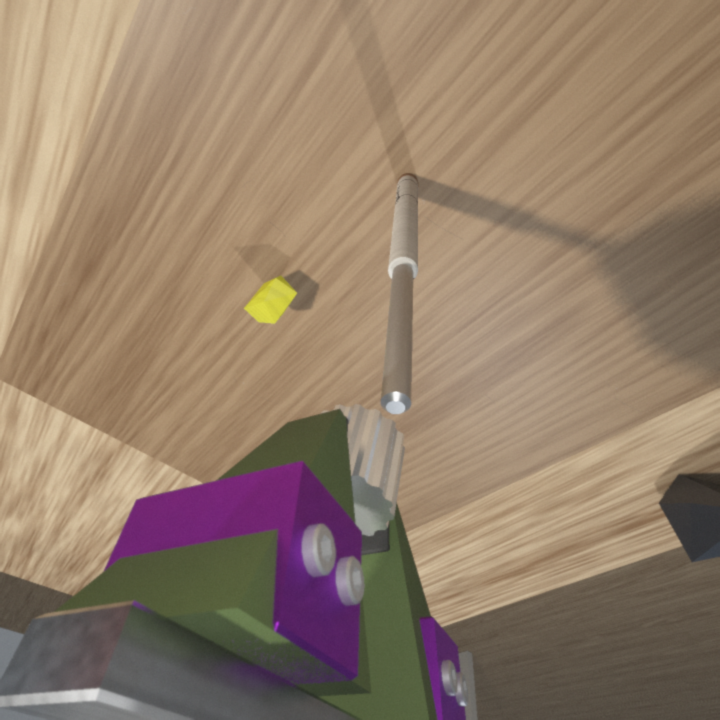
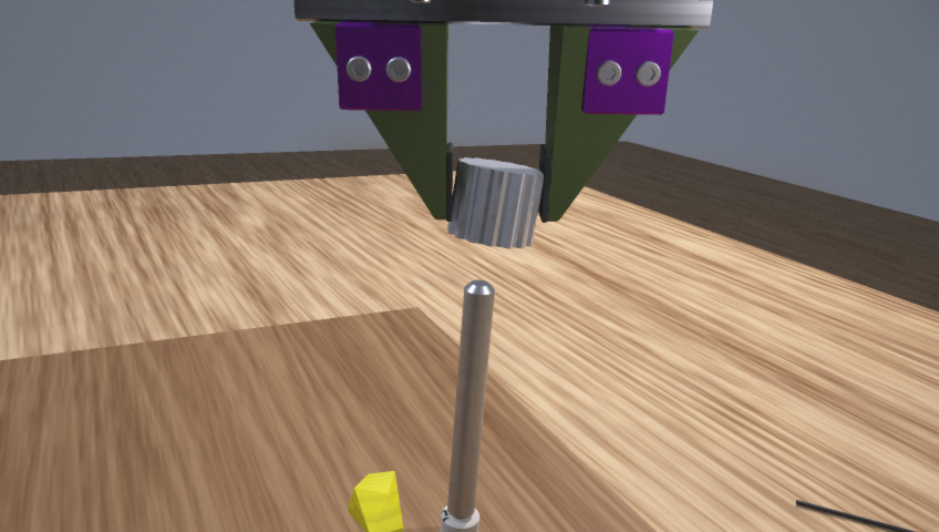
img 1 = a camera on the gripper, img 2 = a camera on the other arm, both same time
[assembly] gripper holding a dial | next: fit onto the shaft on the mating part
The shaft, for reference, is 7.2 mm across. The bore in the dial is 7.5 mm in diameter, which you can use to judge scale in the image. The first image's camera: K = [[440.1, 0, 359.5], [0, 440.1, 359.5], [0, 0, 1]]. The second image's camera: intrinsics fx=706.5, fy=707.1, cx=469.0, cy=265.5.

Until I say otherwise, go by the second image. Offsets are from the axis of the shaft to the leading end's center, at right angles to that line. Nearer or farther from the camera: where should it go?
nearer
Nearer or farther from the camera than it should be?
farther
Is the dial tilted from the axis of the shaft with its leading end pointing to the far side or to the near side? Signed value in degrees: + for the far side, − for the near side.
-4
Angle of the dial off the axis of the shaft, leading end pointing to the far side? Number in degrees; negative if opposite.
-4
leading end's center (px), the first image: (358, 439)
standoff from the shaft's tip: 9 mm
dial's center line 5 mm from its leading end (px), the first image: (353, 456)
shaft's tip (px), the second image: (480, 283)
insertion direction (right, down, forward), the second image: [-0.07, 0.94, 0.33]
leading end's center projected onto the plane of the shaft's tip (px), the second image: (486, 272)
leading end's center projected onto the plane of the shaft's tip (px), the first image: (362, 408)
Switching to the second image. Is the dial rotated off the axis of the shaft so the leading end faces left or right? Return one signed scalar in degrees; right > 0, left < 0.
-4
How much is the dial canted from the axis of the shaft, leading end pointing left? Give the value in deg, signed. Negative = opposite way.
4
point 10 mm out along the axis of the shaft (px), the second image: (483, 242)
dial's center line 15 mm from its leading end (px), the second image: (500, 174)
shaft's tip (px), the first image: (395, 407)
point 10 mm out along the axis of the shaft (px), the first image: (393, 441)
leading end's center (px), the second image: (489, 236)
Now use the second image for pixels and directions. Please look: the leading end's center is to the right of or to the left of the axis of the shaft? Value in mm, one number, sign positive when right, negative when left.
1
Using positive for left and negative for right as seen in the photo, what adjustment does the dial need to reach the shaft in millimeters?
+1 mm
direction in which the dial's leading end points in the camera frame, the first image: [0.20, -0.59, 0.78]
